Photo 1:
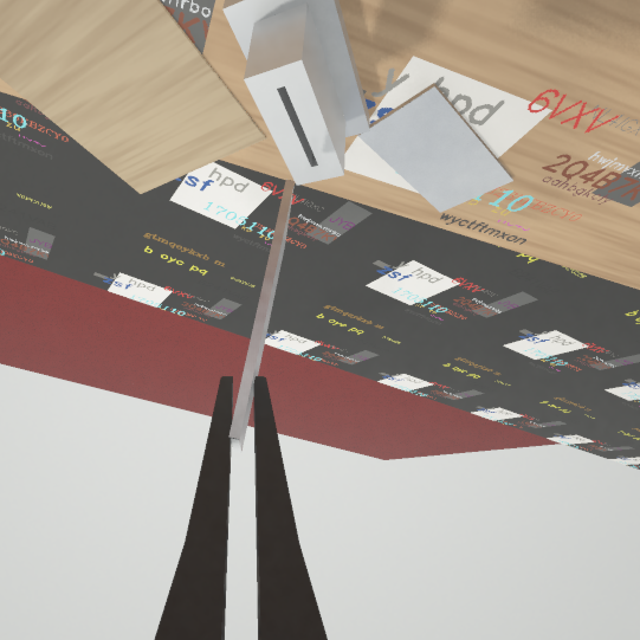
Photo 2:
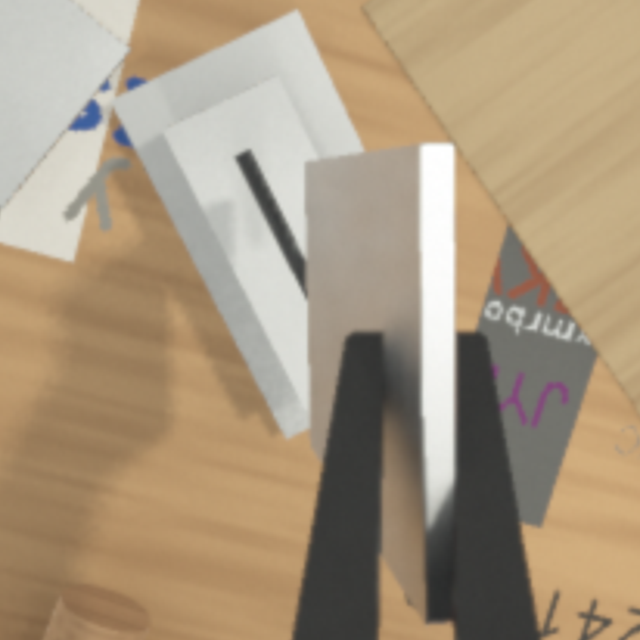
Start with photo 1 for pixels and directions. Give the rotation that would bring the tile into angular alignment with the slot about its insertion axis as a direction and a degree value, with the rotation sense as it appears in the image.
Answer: anticlockwise 25 deg
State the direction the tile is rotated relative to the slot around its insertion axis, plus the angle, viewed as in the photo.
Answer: clockwise, 25°
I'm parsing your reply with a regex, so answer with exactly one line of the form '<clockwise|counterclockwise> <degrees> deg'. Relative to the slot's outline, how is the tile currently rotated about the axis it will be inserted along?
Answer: clockwise 25 deg
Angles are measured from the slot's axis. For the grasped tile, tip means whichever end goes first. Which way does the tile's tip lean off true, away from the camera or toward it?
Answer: Toward
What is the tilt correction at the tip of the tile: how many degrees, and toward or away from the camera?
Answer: 5° away from the camera
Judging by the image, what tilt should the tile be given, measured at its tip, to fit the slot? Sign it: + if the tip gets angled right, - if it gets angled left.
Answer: -5°
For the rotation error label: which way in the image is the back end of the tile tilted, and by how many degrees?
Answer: Left, 5°
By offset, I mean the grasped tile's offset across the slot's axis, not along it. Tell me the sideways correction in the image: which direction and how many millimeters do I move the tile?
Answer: Right, 2 mm
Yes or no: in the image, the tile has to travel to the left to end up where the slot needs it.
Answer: No
